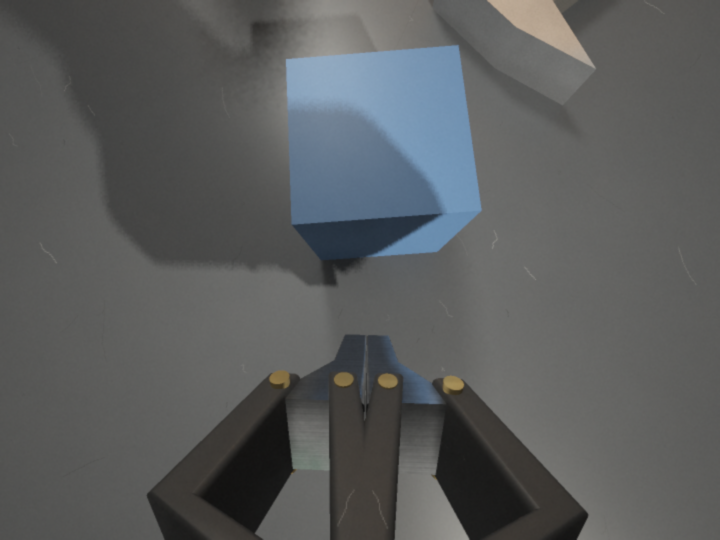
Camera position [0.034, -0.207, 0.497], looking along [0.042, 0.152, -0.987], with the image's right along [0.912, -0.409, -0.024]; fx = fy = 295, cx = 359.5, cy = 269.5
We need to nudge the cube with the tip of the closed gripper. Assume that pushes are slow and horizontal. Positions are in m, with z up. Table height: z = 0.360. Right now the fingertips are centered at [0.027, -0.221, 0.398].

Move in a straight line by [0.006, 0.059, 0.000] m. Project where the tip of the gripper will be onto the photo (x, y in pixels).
[313, 199]

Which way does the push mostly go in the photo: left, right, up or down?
up

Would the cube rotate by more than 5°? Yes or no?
Yes
